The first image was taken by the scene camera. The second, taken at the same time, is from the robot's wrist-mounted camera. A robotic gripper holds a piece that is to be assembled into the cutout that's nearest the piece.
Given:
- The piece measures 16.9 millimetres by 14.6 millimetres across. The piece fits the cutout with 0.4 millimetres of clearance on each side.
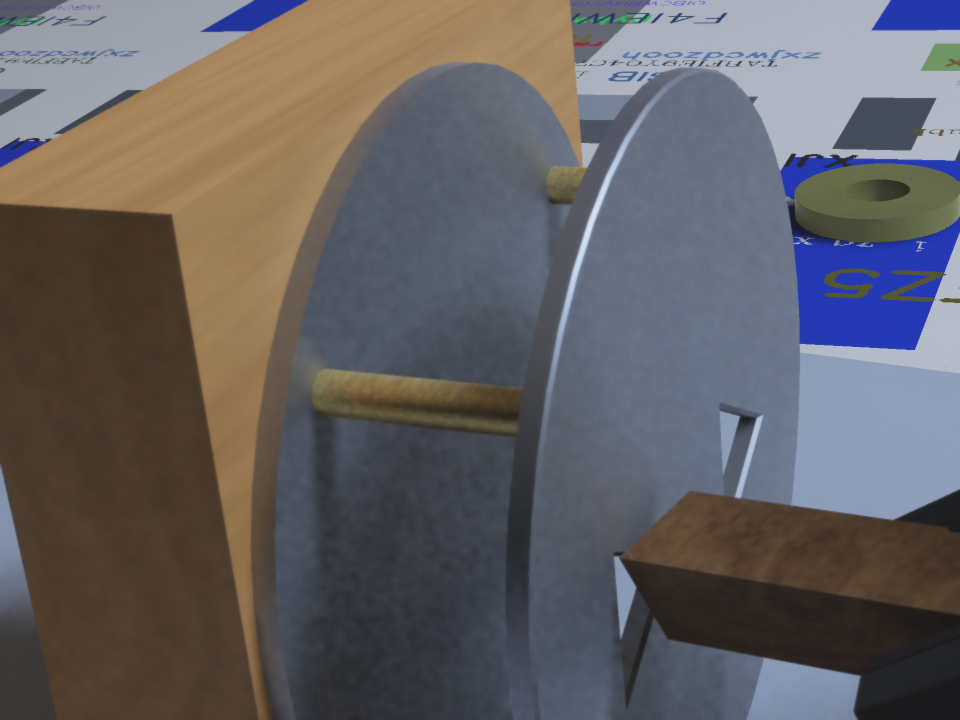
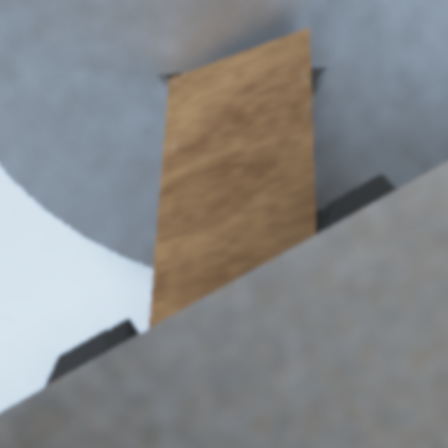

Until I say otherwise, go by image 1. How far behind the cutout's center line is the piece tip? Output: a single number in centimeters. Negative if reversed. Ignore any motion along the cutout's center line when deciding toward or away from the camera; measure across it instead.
0.1
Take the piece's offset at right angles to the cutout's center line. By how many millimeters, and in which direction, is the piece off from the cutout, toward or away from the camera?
1 mm away from the camera
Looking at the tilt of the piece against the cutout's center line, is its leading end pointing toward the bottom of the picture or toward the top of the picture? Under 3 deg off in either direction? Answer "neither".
neither
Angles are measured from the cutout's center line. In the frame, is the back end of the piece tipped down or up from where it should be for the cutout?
down
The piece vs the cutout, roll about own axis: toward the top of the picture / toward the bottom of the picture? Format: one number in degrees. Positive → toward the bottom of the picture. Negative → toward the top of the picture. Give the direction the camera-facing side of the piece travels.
28.4
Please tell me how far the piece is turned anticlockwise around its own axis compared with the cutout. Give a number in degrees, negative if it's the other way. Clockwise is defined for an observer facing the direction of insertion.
28.4
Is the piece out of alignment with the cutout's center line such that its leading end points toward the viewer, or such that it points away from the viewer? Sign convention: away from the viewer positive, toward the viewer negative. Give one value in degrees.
8.5
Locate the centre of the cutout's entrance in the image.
[638, 605]
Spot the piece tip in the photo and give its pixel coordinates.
[659, 562]
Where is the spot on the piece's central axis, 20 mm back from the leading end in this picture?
[828, 590]
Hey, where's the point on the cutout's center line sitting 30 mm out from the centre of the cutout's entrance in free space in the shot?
[909, 644]
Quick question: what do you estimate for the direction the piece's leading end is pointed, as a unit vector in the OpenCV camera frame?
[-0.84, -0.09, 0.54]
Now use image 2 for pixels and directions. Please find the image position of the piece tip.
[256, 85]
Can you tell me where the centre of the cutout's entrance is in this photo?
[244, 111]
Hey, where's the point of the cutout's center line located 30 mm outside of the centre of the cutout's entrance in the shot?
[285, 307]
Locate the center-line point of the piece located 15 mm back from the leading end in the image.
[255, 180]
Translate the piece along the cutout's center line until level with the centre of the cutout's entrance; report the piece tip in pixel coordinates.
[254, 76]
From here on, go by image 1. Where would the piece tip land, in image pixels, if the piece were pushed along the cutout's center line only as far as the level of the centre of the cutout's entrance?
[645, 560]
